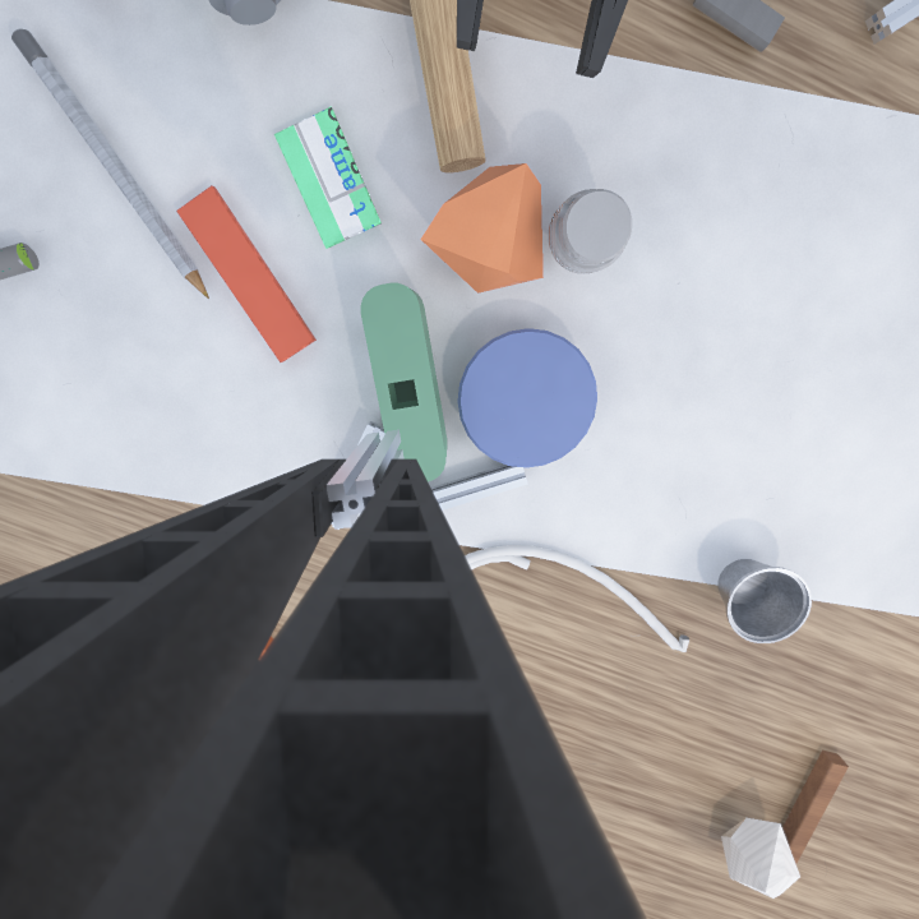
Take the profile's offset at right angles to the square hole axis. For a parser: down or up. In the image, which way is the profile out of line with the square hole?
down

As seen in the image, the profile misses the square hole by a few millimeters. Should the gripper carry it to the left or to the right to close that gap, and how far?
To the left, 1 mm

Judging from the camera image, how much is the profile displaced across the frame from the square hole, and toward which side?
1 mm toward the right

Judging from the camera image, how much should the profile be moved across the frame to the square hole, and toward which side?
1 mm toward the left

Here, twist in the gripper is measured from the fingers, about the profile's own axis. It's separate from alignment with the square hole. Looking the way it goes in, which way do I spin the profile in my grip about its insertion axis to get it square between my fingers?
Clockwise

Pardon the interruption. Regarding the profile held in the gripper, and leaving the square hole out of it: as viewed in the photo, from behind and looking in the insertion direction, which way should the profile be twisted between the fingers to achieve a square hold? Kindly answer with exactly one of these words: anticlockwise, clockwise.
clockwise

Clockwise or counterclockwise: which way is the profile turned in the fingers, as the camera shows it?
counterclockwise
